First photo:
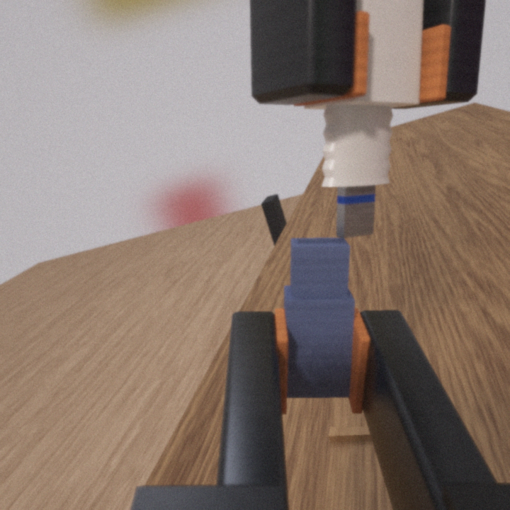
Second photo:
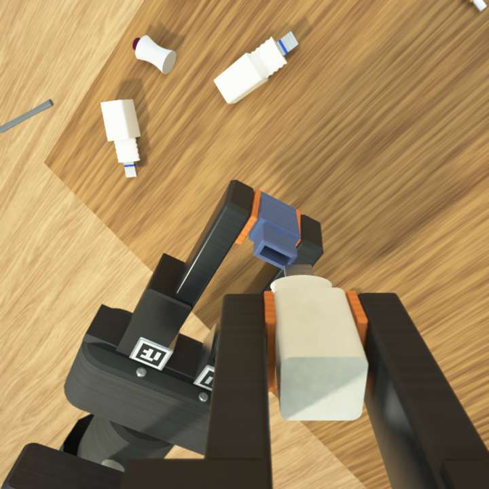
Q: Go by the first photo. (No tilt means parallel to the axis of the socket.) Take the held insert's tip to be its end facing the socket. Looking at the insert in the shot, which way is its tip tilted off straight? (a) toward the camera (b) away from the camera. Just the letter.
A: a
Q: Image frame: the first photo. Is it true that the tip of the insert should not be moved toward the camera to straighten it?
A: Yes
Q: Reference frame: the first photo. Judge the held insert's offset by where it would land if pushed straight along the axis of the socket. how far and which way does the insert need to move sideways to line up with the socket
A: 8.3 mm left
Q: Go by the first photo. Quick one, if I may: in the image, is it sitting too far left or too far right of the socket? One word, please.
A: right
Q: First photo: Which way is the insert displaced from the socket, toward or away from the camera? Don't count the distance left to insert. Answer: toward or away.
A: away
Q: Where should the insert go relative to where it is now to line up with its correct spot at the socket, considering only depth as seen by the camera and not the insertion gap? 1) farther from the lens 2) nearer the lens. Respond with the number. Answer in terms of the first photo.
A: 2
